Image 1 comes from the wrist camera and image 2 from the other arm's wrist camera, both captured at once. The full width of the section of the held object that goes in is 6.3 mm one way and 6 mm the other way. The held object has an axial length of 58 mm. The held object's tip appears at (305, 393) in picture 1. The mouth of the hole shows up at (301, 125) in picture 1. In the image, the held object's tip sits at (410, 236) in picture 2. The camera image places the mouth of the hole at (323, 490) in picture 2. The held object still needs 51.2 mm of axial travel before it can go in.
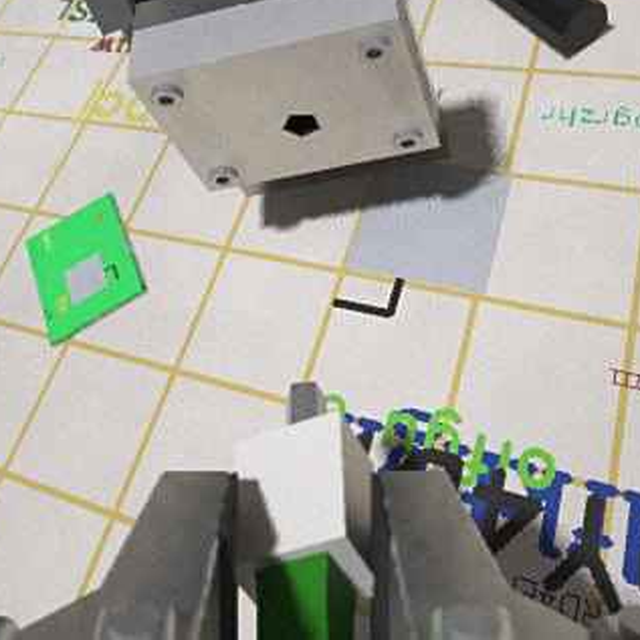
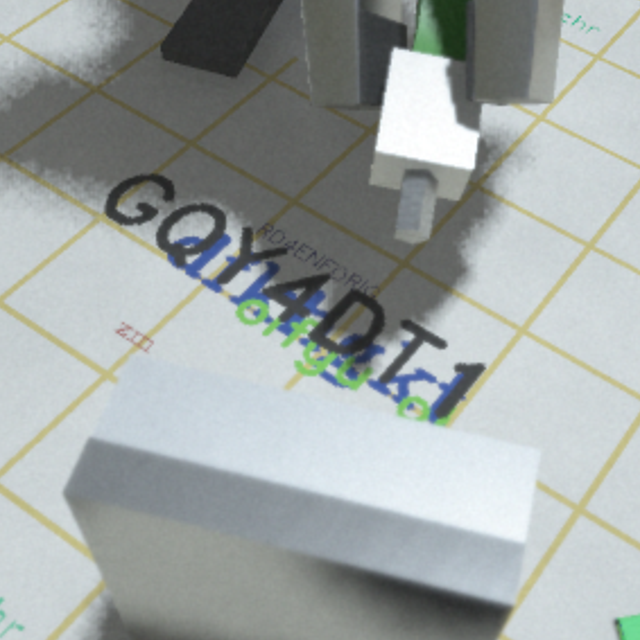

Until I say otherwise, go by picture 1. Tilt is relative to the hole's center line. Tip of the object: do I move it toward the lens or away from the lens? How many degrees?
Toward the lens, 22°
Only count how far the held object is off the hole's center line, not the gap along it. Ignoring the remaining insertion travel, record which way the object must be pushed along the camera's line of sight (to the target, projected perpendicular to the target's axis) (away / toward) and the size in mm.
Toward, 1.9 mm
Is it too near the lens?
No
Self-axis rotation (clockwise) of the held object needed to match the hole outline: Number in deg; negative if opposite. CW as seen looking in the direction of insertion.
7
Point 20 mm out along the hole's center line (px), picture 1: (303, 214)
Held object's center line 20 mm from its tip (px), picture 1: (305, 512)
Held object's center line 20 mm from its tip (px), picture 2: (427, 127)
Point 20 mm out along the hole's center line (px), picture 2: (358, 376)
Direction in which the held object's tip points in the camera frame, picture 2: [-0.15, 0.97, -0.18]
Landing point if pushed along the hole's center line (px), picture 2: (329, 497)
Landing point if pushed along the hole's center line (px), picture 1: (299, 131)
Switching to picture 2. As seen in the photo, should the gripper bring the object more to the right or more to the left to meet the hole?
It should bring it more to the left.
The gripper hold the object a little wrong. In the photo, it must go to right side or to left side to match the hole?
Left side
